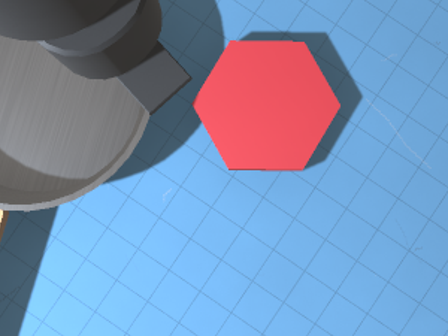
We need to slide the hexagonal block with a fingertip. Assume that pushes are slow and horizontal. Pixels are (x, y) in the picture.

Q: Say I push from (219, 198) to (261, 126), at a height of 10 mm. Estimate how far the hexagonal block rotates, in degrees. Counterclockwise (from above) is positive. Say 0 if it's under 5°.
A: 0
